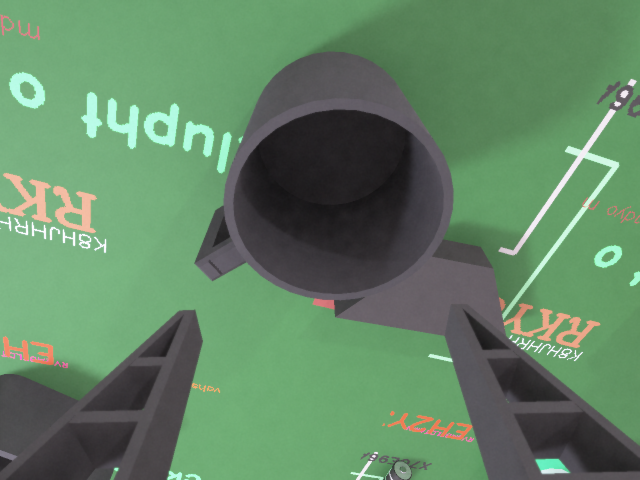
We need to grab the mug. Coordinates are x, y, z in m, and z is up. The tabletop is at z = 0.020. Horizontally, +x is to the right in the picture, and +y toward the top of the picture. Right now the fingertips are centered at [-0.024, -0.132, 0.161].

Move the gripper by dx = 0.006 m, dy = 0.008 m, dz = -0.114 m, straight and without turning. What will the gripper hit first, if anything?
The mug

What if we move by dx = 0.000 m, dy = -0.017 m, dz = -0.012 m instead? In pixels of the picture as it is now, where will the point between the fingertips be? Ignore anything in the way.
[322, 337]

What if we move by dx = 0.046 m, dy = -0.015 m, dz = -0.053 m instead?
[445, 249]

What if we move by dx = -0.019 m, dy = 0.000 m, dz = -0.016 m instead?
[251, 282]

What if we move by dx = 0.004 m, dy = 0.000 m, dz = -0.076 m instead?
[331, 185]
